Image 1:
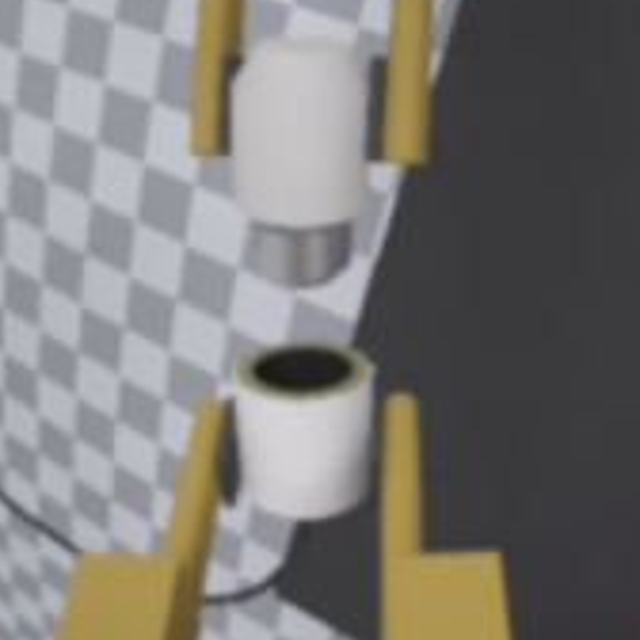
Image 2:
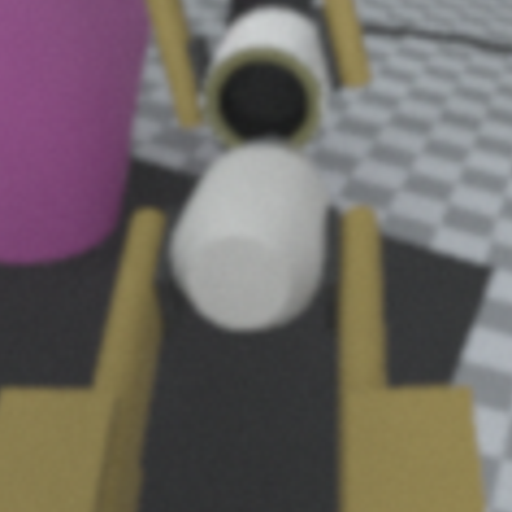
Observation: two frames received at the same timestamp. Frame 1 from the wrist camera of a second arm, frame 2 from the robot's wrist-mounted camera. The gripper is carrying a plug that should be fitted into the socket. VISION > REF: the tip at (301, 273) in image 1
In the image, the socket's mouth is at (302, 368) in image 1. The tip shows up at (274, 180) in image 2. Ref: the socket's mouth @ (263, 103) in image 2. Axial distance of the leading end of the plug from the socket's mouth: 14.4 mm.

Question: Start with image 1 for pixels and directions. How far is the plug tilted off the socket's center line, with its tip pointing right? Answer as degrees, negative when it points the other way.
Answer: -1
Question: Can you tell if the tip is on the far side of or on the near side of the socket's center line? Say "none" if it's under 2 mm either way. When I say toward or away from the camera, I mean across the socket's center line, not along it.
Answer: far side
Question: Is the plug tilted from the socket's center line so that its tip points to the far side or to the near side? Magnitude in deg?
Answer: far side, 5°
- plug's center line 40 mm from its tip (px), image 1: (302, 53)
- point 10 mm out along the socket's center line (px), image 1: (301, 316)
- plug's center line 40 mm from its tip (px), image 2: (239, 278)
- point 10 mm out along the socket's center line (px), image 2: (257, 124)
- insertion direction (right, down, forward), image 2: [0.00, -0.39, 0.92]
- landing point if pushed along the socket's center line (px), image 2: (280, 148)
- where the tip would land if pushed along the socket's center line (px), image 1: (303, 345)
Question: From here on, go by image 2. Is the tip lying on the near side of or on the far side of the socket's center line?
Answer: far side
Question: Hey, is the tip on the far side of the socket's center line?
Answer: yes
